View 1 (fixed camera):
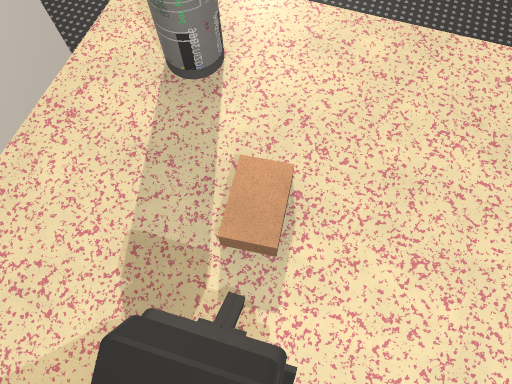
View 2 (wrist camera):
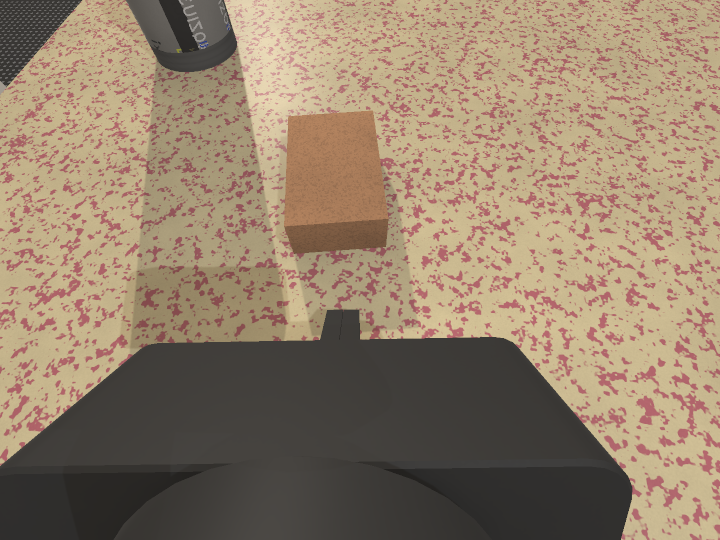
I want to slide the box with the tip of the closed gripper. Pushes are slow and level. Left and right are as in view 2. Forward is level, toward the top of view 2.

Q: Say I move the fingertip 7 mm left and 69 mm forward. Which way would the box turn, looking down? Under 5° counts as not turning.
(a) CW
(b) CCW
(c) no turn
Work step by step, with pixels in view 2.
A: The push goes from (343, 318) to (335, 202).
In view 2, it goes mostly up.
The center of mass is at (335, 179).
The push's line passes through the center of mass.
Pushing up, through the center of mass, slides it with almost no turn.
Answer: c

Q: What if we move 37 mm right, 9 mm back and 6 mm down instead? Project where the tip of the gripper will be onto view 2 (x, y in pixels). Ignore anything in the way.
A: (423, 341)

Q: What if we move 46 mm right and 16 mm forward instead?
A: (439, 285)

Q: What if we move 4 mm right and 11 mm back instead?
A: (352, 341)

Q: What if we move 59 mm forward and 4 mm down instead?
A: (346, 220)

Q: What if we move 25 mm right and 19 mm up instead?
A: (400, 301)
